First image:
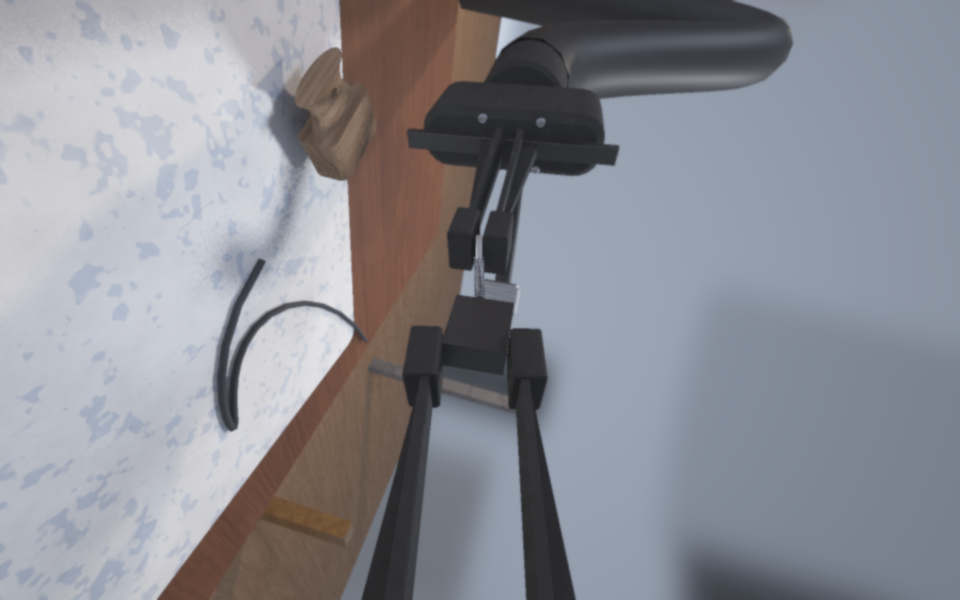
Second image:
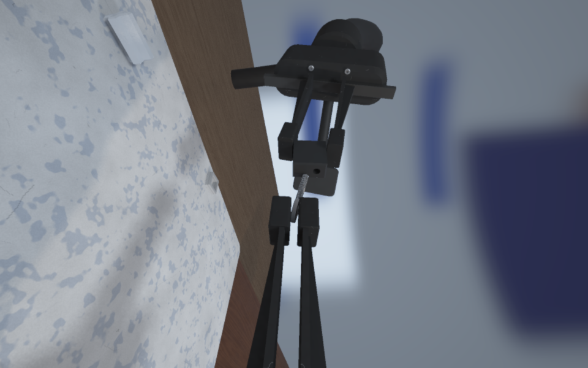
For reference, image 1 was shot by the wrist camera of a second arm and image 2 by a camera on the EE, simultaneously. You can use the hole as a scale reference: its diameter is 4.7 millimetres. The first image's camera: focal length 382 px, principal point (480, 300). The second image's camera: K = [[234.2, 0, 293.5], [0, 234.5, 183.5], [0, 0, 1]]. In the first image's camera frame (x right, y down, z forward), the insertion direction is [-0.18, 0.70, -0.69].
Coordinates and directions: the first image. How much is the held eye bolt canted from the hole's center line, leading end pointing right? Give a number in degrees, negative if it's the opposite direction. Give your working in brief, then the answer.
Leading end at (479, 299)
30 mm back along its center line: (478, 248)
If it were straight, that would be at (492, 249)
The difference has a component of 13.7 px left
At about 2.37 px/mm, that's 13.7 / 2.37 = 5.8 mm
Its back end leans asin(5.8 / 30) = 11° that way, so its leading end points right
So: 11
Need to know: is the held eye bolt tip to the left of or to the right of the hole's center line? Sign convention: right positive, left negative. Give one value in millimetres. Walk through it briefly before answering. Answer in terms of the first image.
Leading end at (479, 299), hole at (496, 310)
Gap along the axis ≈ 0.5 mm
Pushed straight in, it lands at (479, 300)
Its miss has a component of 19.3 px left
Scale that way ≈ 2.71 px/mm
Offset = 19.3 / 2.71 = 7.1 mm
So: -7.1
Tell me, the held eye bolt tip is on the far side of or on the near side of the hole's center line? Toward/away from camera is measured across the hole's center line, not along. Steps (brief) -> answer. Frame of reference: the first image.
Leading end at (479, 299), hole at (496, 310)
Gap along the axis ≈ 0.5 mm
Pushed straight in, it lands at (479, 300)
Its miss has a component of 5.9 px to the near side
Scale that way ≈ 1.85 px/mm
Offset = 5.9 / 1.85 = 3.2 mm
So: Near side
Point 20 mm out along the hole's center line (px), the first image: (504, 275)
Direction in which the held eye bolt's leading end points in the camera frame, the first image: [0.01, 0.71, -0.70]
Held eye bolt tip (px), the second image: (305, 176)
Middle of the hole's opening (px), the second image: (316, 171)
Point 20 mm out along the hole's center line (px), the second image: (317, 195)
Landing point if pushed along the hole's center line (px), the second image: (305, 175)
